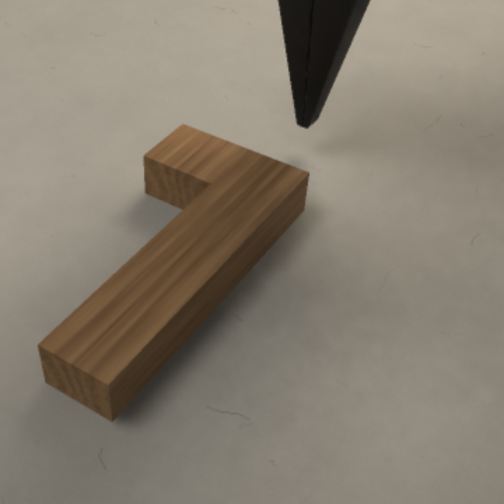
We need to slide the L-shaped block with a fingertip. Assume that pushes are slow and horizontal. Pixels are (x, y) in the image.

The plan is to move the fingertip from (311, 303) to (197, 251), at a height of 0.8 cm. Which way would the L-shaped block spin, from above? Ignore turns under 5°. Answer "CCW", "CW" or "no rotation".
no rotation
